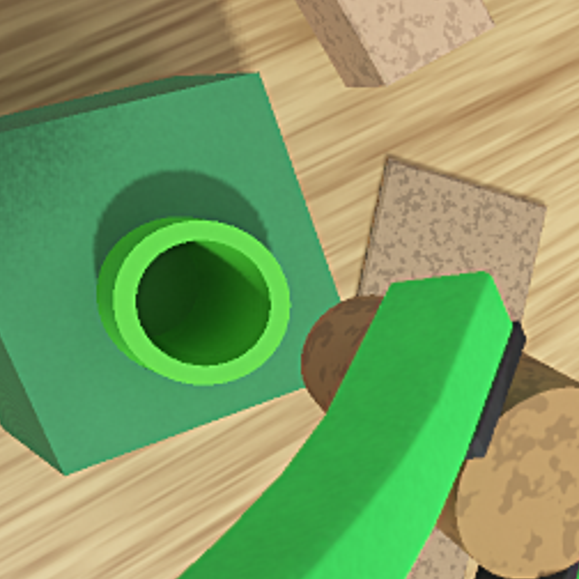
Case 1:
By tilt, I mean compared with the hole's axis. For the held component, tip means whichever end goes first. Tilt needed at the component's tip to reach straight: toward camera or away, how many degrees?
Away, 10°
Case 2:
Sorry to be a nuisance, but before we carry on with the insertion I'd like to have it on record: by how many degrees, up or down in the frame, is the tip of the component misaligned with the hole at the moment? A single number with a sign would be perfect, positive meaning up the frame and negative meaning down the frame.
+10°
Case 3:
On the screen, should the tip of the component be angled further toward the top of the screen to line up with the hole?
No
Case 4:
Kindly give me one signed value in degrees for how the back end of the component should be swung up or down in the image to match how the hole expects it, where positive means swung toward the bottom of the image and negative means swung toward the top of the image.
-10°
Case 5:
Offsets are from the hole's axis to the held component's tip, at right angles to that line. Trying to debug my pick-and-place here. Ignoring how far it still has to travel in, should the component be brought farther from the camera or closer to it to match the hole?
Farther
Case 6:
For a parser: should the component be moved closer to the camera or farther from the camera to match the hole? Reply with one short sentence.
It should be moved farther from the camera.
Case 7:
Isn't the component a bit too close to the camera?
Yes
